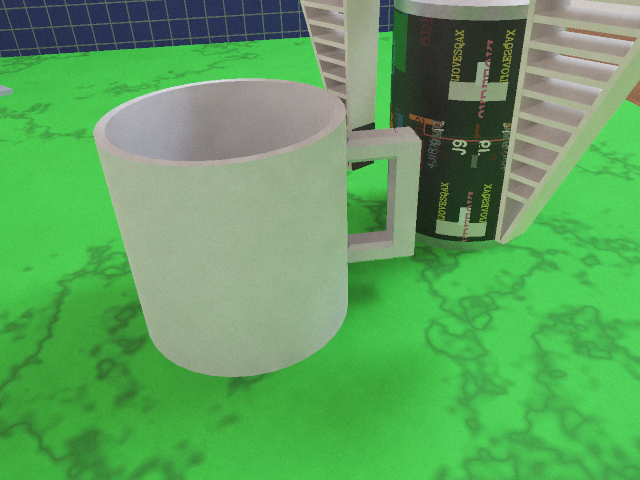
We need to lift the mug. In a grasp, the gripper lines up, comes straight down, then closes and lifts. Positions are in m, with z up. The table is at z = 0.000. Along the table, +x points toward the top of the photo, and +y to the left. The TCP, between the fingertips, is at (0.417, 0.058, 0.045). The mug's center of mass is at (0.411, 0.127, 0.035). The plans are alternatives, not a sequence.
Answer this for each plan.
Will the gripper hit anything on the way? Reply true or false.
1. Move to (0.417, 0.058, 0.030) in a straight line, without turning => false
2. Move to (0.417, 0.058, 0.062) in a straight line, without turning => false
